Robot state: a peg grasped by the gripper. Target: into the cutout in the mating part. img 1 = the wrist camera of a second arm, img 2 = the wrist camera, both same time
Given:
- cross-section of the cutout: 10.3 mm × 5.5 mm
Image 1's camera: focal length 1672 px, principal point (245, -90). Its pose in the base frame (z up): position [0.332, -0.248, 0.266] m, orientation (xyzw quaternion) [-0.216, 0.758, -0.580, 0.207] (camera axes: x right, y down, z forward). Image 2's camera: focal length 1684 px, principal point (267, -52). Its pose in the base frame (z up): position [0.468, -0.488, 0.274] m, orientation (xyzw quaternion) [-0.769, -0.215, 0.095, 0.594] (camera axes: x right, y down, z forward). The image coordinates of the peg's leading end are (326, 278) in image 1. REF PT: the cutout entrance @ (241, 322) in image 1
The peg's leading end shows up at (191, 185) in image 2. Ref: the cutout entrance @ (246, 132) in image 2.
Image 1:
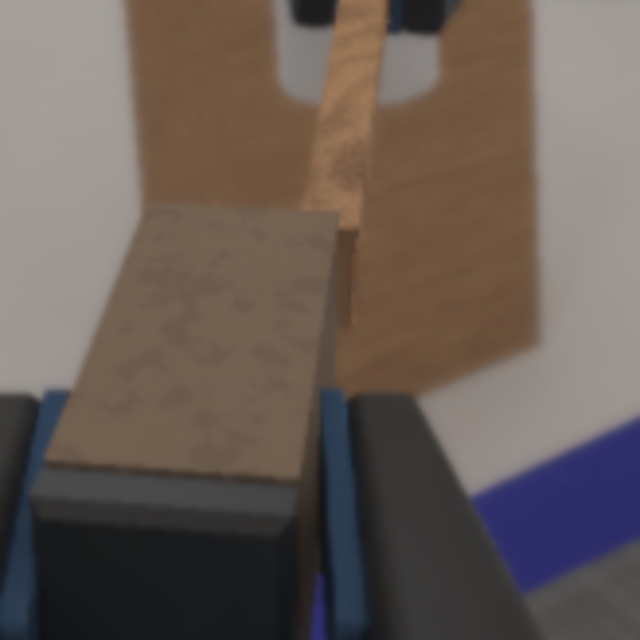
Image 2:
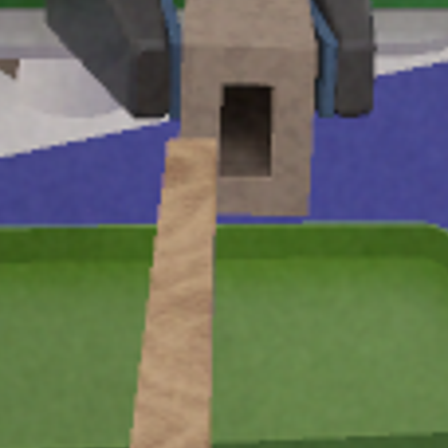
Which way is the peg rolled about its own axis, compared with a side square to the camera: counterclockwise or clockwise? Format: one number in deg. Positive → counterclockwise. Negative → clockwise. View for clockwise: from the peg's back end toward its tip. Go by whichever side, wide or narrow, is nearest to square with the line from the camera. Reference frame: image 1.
-5
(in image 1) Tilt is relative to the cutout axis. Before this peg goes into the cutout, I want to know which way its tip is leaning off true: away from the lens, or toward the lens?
Away from the lens
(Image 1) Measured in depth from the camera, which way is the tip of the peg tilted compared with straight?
Away from the camera
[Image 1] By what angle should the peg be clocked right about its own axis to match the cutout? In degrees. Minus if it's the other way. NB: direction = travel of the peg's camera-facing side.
-2
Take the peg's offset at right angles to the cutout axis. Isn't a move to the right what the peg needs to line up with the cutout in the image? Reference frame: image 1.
No
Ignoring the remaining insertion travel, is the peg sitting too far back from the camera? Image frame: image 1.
Yes.
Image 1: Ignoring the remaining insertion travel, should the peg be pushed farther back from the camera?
No.
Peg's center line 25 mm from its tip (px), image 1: (347, 131)
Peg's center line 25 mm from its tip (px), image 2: (185, 279)
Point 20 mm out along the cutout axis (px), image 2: (248, 206)
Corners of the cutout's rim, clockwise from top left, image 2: (221, 84), (274, 86), (270, 178), (218, 176)
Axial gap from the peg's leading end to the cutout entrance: 10.7 mm
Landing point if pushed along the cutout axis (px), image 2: (193, 146)
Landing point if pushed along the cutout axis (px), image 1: (315, 349)
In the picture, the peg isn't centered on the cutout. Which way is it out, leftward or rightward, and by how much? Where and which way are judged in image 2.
Leftward, 5.5 mm
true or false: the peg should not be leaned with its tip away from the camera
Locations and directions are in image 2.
true
